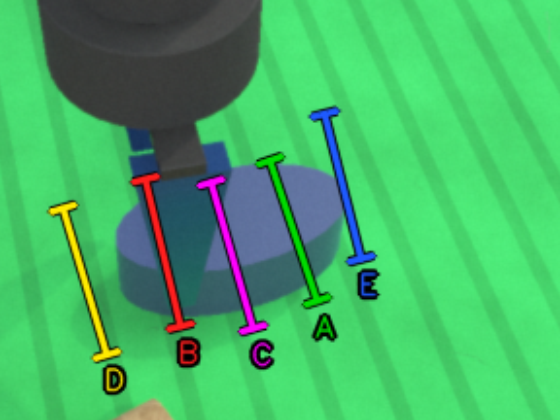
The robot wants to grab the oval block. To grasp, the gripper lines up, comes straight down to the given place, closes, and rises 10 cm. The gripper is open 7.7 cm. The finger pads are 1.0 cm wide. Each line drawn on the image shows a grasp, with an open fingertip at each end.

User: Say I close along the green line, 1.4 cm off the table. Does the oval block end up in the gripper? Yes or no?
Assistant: Yes
